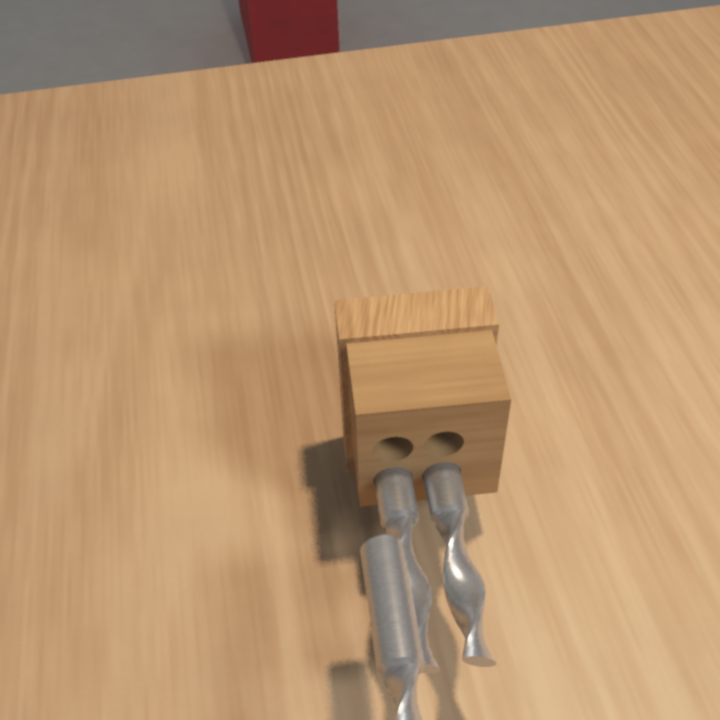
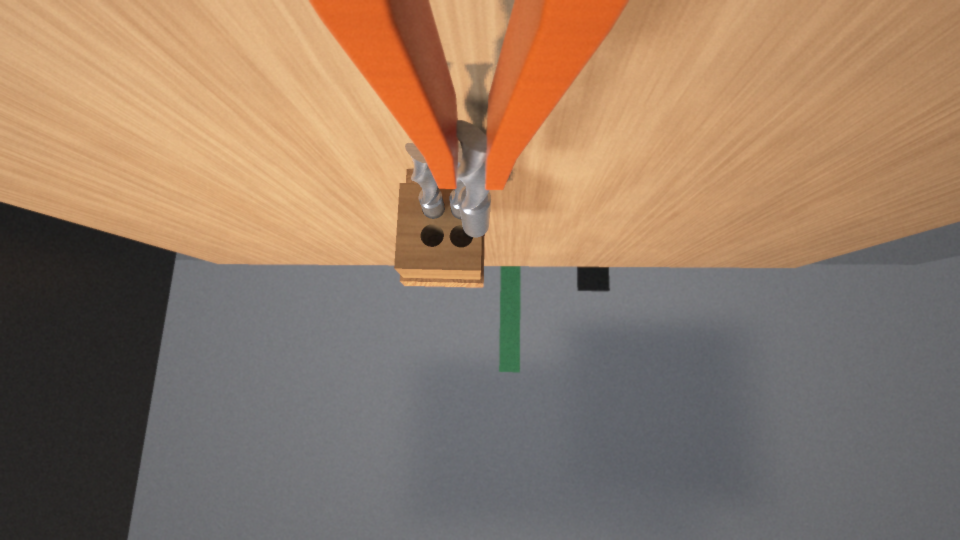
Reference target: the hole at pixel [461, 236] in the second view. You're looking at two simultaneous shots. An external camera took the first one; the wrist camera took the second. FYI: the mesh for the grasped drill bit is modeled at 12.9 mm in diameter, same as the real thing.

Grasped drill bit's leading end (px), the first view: [381, 544]
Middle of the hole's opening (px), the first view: [393, 449]
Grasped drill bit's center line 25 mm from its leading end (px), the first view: [393, 620]
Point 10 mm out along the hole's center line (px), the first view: [397, 474]
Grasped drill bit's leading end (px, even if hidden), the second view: [475, 224]
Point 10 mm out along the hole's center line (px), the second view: [460, 231]
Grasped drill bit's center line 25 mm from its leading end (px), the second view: [475, 209]
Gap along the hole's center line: 38 mm
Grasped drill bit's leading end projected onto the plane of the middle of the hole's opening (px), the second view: [475, 244]
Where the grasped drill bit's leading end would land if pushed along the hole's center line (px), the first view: [367, 443]
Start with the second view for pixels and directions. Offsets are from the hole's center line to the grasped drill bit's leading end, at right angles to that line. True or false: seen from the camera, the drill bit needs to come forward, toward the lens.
False
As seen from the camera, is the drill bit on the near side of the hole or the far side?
near
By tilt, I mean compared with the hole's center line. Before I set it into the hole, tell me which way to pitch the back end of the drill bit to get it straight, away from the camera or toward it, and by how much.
Away from the camera by 2.4°
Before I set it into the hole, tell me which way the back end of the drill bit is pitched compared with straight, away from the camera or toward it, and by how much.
Toward the camera by 2.4°
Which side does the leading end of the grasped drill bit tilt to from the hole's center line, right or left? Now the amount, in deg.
1.0 degrees right
